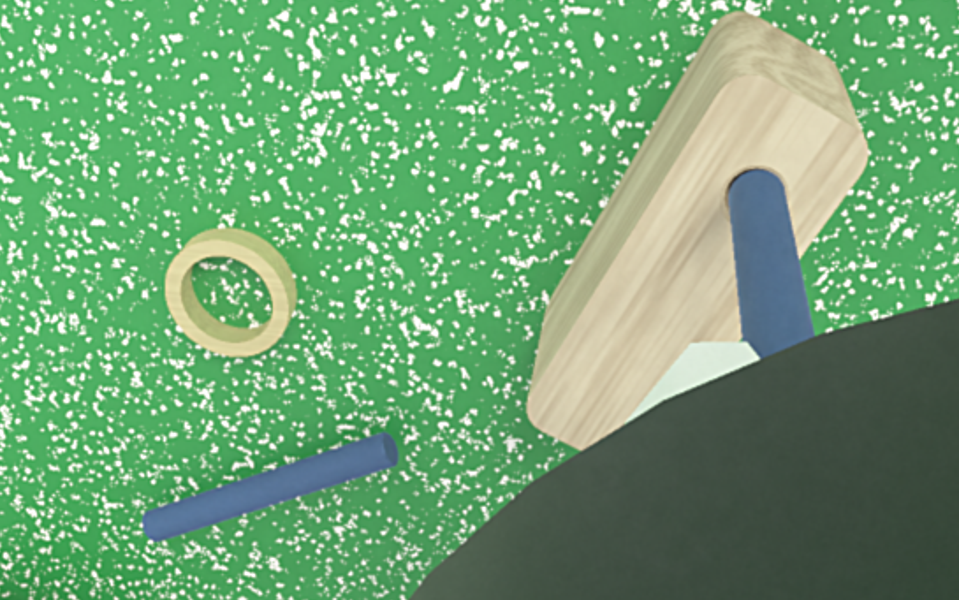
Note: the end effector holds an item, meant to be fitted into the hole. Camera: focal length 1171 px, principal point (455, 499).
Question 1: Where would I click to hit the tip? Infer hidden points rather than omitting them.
(756, 195)
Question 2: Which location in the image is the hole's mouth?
(754, 198)
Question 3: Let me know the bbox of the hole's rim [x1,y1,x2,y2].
[724, 170, 783, 225]
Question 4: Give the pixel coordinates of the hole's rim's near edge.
(750, 170)
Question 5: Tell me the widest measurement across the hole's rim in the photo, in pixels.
61 px
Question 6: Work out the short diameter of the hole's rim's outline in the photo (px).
54 px
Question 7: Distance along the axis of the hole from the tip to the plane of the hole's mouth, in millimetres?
10.1 mm
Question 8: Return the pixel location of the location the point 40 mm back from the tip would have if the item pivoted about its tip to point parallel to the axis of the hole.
(775, 319)
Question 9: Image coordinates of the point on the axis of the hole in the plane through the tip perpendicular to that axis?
(757, 223)
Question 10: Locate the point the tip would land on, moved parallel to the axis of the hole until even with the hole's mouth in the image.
(752, 171)
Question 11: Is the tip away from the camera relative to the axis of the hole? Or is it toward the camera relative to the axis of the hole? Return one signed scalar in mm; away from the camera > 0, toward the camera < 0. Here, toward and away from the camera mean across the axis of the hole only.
-4.3
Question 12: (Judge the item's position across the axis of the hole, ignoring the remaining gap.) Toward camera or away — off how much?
4.3 mm toward the camera.
